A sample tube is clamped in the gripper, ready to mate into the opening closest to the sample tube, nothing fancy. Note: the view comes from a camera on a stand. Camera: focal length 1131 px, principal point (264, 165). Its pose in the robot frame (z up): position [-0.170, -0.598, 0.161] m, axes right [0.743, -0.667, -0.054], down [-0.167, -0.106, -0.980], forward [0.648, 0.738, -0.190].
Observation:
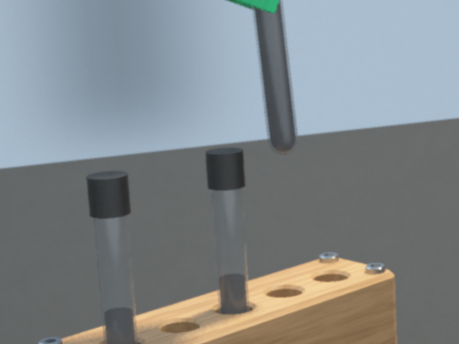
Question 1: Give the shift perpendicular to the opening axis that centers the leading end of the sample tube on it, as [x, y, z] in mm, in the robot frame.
[-3.0, 0.3, 0.0]
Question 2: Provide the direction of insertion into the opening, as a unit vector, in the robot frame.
[0.00, 0.00, -1.00]
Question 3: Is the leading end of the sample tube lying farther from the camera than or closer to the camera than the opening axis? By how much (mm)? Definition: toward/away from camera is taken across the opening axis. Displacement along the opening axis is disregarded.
Farther, 2 mm
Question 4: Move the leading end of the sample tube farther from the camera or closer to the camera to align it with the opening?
Closer
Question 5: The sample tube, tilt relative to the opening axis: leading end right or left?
Right
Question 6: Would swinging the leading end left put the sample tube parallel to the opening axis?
Yes
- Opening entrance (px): (284, 291)
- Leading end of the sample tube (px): (284, 154)
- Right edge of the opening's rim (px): (302, 290)
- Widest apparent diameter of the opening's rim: 36 px
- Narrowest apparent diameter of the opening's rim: 11 px
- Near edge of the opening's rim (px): (284, 296)
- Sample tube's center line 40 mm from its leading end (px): (269, 24)
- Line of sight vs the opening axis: 73°
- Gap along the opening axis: 43 mm
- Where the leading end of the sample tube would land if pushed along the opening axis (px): (291, 288)
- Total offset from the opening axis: 3 mm
